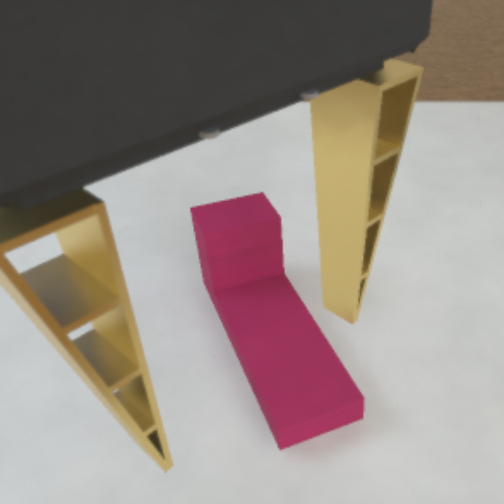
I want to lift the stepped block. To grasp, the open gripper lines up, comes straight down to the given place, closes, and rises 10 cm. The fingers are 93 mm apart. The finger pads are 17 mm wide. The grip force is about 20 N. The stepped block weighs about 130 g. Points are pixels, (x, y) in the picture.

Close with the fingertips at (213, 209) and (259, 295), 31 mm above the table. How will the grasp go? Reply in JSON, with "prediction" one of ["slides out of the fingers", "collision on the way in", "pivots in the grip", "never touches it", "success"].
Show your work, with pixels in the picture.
Way in: clear.
The fingers overlap it by 24 mm from their tips.
Width at the pads: 29 mm
Once gripped, the pads press on it head-on.
Weight: about 130 g
Center of mass: (259, 298), 33 mm horizontally from the middle of where it's gripped
The pads can hold that.
Answer: {"prediction": "success"}
